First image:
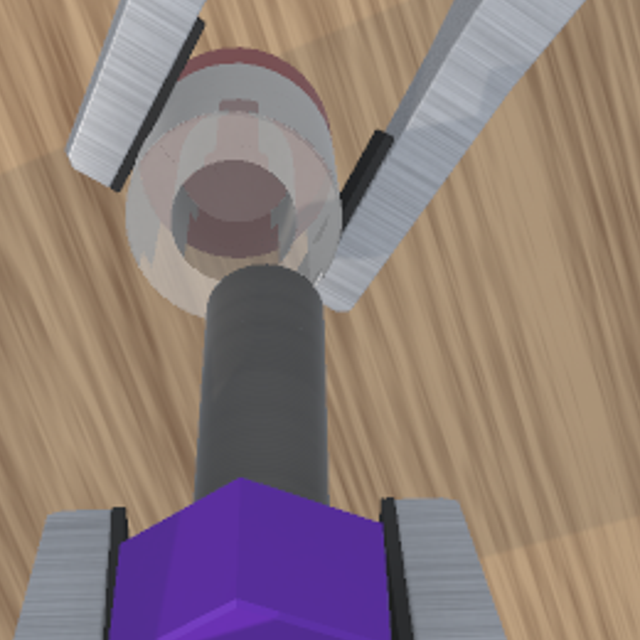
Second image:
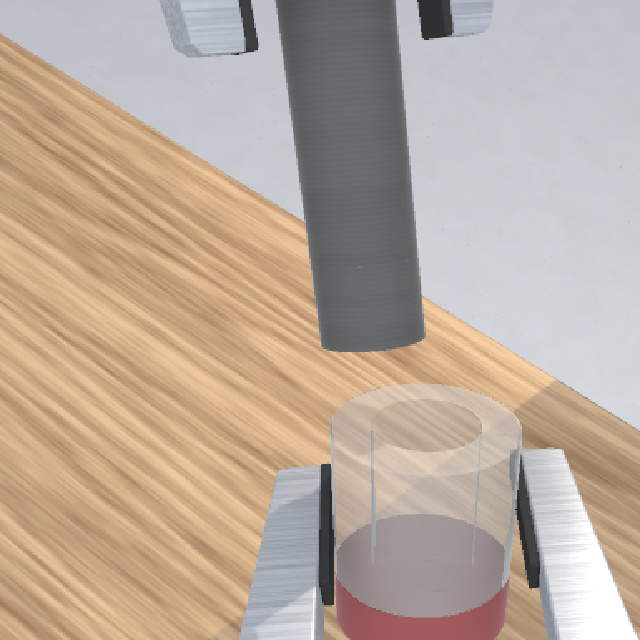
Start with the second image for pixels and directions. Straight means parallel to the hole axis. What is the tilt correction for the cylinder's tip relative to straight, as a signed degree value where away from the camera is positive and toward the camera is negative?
+11°
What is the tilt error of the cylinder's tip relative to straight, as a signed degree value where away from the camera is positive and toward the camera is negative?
-11°
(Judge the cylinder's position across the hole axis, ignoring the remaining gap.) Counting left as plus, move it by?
-7.4 mm
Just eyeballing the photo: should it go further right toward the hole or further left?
It should go further right.
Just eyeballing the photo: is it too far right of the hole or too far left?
It's too far left.
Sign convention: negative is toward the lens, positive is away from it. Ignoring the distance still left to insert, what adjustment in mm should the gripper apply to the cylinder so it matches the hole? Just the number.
-4.3
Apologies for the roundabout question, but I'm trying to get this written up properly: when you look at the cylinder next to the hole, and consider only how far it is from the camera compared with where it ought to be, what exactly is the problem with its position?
It's too far from the camera
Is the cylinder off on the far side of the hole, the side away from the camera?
Yes
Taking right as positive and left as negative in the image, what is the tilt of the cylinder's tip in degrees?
6°
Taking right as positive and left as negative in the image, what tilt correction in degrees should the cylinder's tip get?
-6°
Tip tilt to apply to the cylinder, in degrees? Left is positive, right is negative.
+6°
